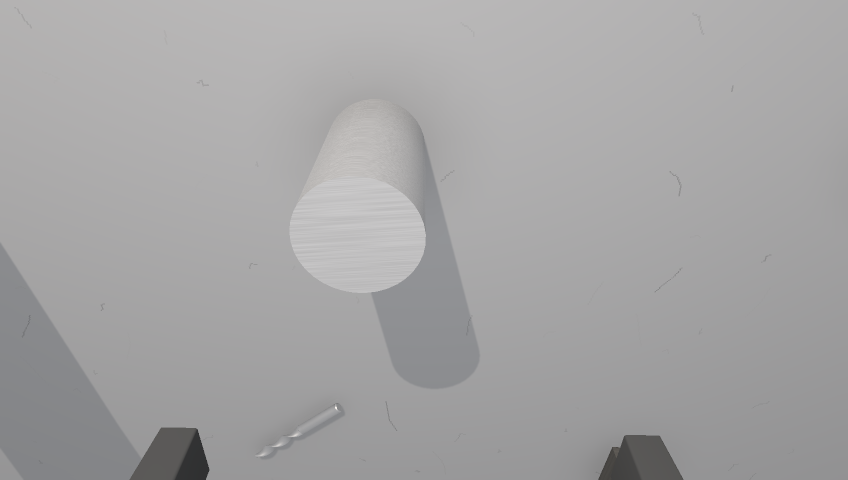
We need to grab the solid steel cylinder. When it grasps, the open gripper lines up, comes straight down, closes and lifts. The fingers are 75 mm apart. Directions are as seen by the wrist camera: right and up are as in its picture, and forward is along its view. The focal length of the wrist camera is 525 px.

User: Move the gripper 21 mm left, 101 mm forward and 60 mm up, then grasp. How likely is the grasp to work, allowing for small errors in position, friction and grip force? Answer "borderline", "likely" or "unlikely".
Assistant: borderline
